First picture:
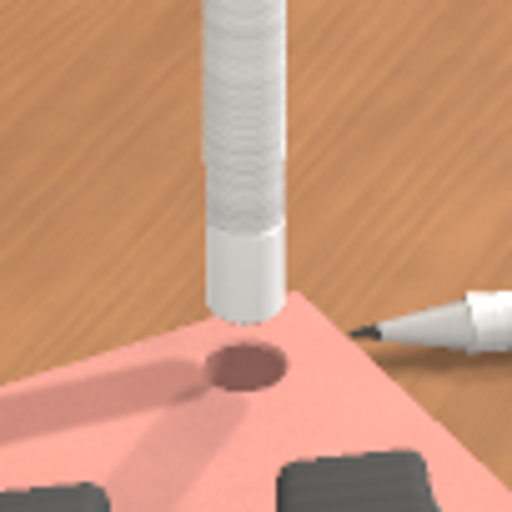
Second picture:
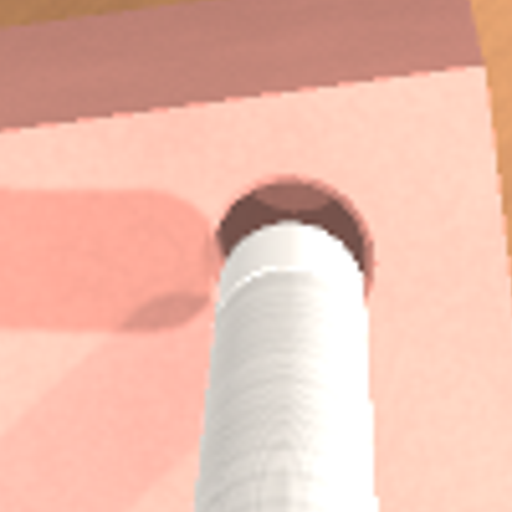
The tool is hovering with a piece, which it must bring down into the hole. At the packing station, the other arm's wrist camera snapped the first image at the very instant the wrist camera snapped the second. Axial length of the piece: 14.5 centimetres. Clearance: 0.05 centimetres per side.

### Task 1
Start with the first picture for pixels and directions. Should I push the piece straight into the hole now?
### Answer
Yes. It's lined up and straight, so slide it straight in.
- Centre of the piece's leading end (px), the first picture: (244, 307)
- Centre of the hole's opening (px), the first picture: (243, 364)
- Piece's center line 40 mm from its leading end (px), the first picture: (244, 29)
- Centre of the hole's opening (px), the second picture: (288, 261)
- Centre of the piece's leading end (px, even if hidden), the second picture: (290, 293)
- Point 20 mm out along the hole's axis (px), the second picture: (284, 331)
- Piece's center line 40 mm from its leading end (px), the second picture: (286, 456)
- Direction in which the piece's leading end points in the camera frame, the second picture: [-0.04, -0.43, 0.90]
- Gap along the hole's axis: 0.0092 m
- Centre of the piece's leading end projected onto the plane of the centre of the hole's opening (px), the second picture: (292, 262)
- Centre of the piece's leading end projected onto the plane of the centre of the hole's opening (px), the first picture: (245, 364)

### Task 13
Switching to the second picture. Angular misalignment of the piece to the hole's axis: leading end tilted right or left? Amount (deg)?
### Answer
Left, 0.3 deg
